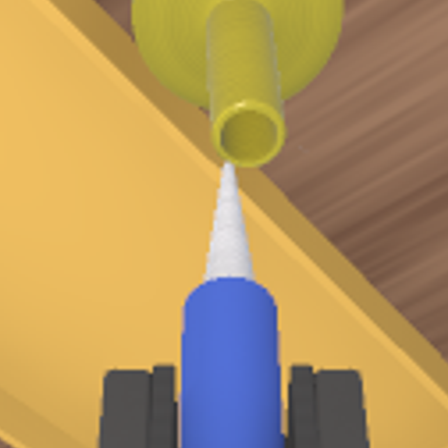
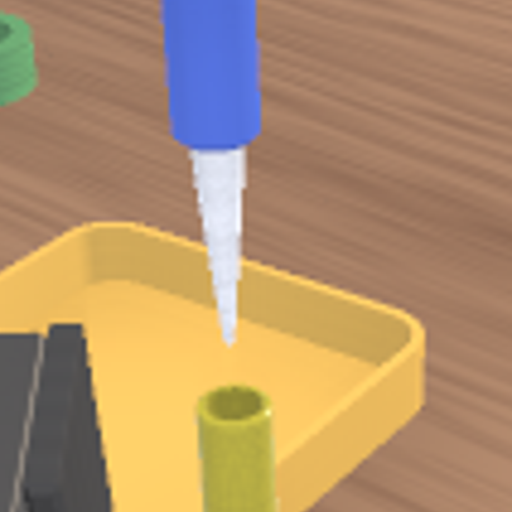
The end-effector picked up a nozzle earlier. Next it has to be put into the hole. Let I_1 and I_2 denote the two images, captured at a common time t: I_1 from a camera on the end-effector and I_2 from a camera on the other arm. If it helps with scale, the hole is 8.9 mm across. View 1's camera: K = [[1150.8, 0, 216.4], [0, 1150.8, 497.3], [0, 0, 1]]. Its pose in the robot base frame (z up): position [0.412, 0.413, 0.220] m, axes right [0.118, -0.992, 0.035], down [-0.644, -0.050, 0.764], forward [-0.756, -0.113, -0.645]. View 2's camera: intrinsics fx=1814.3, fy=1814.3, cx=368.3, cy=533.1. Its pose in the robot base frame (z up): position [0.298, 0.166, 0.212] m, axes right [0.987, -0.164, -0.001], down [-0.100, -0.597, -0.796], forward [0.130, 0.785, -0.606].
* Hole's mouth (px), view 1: (248, 136)
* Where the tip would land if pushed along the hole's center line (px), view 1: (226, 134)
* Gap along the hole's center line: 8.5 mm

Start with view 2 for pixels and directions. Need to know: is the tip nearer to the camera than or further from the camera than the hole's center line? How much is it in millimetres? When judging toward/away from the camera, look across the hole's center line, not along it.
3.5 mm further
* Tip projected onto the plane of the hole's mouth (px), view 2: (232, 390)
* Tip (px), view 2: (229, 341)
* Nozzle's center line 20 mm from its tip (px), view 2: (221, 216)
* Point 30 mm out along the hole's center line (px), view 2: (224, 221)
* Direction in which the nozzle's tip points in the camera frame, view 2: [0.01, 0.82, 0.58]
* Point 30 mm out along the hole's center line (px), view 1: (260, 260)
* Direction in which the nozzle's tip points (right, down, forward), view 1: [0.00, -0.76, 0.65]
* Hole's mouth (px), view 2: (234, 403)
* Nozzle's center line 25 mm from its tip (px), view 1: (229, 275)

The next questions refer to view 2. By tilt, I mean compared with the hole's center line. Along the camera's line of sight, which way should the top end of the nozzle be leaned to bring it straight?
Toward the camera
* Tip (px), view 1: (228, 167)

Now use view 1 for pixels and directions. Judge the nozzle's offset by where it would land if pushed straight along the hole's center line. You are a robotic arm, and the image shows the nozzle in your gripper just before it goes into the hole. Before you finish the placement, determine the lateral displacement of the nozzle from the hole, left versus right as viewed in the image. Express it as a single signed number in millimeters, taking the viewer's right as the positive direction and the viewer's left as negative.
-3.5 mm

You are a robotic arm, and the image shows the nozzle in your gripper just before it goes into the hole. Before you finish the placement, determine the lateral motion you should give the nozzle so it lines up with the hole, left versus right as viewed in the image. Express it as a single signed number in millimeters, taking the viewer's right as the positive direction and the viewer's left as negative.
+3.5 mm
